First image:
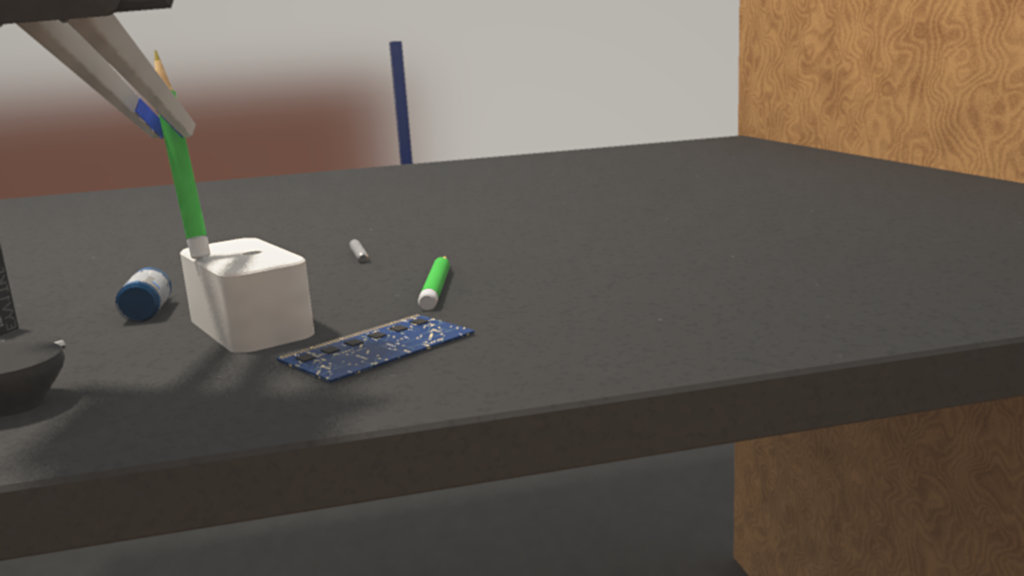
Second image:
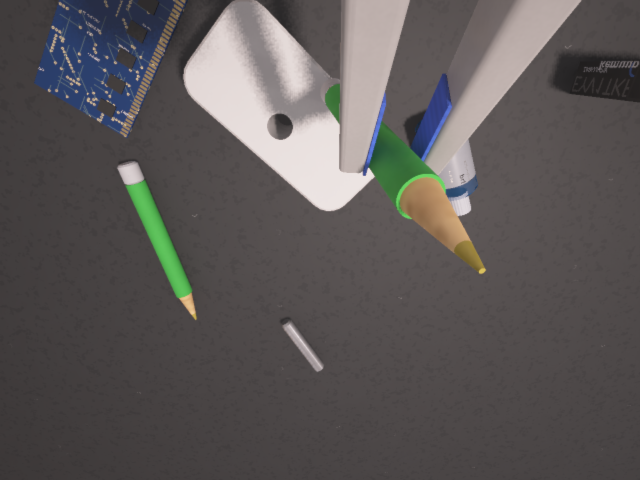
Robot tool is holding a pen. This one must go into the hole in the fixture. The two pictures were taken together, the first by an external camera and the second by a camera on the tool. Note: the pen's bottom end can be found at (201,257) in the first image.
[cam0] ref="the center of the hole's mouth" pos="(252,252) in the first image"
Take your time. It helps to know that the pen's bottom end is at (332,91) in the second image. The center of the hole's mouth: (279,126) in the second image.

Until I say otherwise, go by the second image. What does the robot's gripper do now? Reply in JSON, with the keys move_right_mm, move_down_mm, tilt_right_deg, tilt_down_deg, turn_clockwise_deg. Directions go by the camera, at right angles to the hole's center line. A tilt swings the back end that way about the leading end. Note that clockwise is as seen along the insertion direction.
{"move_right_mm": -22.5, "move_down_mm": 14.2, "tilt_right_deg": -10, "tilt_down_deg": -9, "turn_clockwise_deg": 0}
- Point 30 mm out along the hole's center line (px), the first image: (244,198)
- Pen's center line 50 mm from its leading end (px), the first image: (180,165)
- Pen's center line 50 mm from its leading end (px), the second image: (366,132)
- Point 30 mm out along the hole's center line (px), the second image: (271,140)
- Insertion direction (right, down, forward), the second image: [-0.02, -0.44, 0.90]
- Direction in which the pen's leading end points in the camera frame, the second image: [-0.19, -0.57, 0.80]
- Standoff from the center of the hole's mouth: 1.1 mm
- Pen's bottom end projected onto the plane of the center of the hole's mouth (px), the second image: (332,91)
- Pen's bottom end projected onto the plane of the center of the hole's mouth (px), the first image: (201,259)
